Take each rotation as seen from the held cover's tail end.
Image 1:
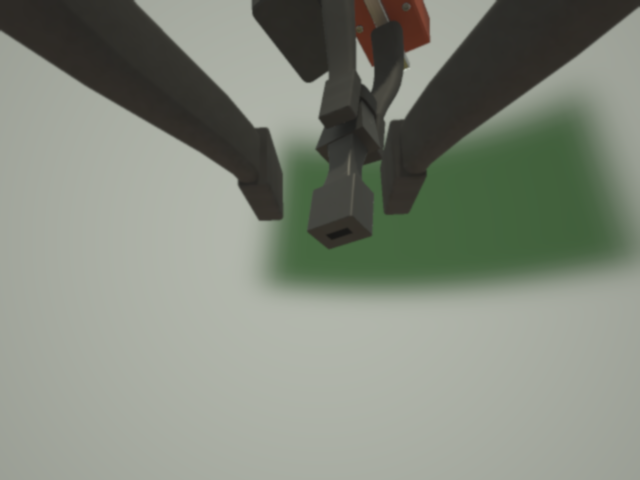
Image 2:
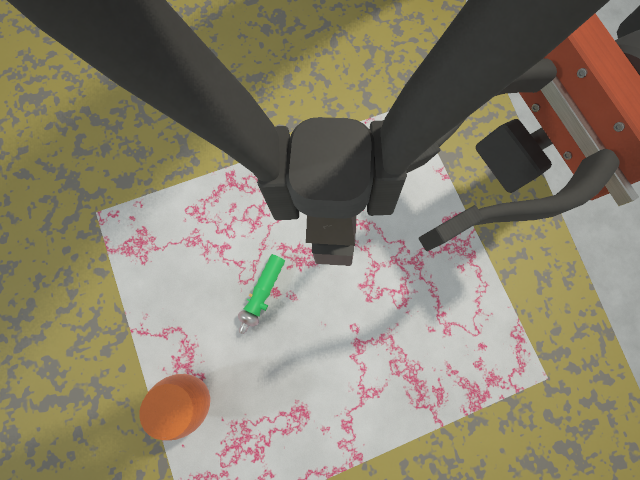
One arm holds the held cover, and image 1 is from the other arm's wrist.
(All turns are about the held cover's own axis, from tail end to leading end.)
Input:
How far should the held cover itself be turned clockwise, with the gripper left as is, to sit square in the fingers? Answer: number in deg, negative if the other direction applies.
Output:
-6
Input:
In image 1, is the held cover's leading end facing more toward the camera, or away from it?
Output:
Toward
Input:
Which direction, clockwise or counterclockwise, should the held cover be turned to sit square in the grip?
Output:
Counterclockwise
